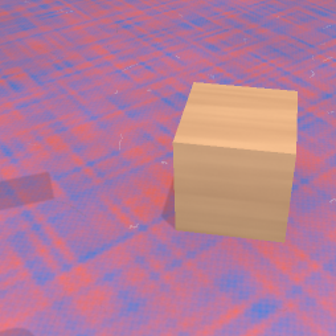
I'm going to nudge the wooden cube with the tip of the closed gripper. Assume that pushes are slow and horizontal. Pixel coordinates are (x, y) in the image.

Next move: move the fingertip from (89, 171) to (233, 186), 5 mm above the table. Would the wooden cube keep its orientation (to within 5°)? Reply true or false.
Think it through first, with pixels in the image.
In the image, it goes mostly right.
The center of mass is at (237, 159). Projected to the push's height, it's at (236, 187).
The push's line passes through the center of mass.
Pushing right, through the center of mass, slides it with almost no turn.
Answer: true
